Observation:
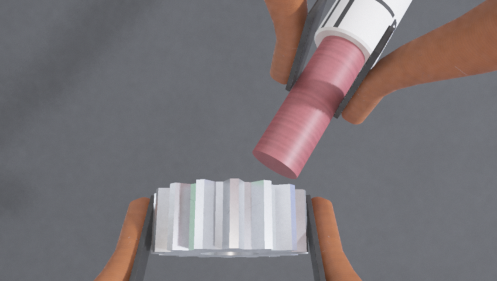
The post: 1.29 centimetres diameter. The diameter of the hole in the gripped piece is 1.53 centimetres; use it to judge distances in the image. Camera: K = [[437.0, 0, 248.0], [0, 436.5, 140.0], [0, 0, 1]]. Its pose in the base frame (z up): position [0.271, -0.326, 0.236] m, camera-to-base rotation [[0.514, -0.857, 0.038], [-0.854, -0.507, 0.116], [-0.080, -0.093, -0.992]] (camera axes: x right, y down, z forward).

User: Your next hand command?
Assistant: Tilt the gripped piece's rear end 31° left and 5° away from the camera, pivoting on its leading end. Move the gripped piece 5 mm right and 11 mm towards the camera. Then slide it straight on.
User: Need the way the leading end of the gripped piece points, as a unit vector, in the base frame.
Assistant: [0.83, 0.52, -0.21]
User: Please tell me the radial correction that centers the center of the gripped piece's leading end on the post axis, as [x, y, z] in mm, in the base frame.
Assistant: [2.3, -6.2, 10.8]
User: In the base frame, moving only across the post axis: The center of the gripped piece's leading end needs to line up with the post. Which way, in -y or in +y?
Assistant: -y
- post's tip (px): (274, 165)
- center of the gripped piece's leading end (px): (230, 195)
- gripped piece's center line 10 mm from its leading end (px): (230, 232)
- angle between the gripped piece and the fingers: 37°
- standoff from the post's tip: 11 mm
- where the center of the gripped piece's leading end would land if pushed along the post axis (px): (251, 162)
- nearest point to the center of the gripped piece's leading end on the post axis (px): (252, 201)
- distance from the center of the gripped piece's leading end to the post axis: 13 mm
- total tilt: 32°
